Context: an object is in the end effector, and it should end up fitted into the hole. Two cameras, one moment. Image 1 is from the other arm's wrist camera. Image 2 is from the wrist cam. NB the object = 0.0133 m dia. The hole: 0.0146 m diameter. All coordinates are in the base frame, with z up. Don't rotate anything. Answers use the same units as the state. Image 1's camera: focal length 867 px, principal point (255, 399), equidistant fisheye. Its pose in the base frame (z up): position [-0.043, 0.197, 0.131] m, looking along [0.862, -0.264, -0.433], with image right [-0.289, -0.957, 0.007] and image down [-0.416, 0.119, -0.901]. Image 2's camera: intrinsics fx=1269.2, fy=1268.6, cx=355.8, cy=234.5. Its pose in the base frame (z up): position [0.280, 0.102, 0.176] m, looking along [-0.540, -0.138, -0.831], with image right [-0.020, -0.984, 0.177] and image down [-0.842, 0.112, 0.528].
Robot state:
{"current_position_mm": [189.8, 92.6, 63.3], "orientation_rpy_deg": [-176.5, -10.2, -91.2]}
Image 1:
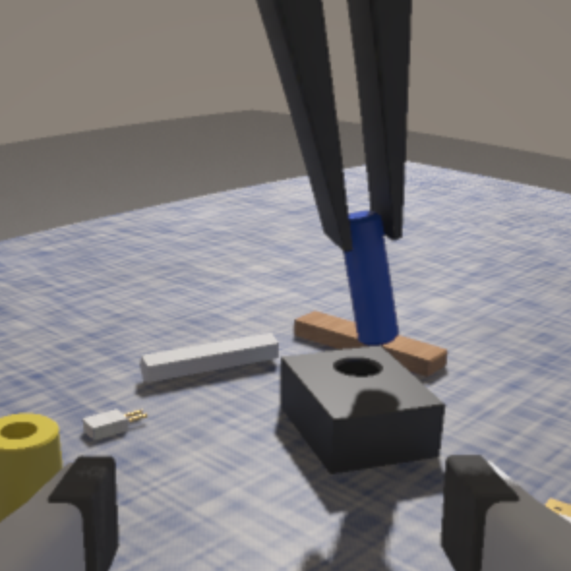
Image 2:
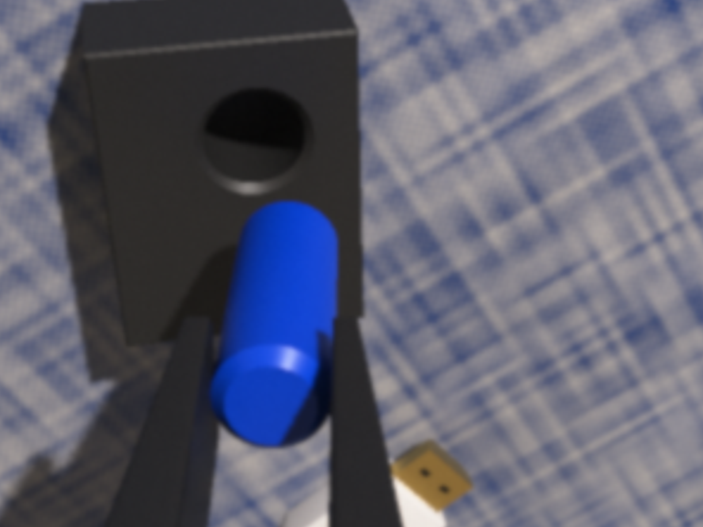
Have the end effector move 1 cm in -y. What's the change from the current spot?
[0.0, -10.0, 0.0]
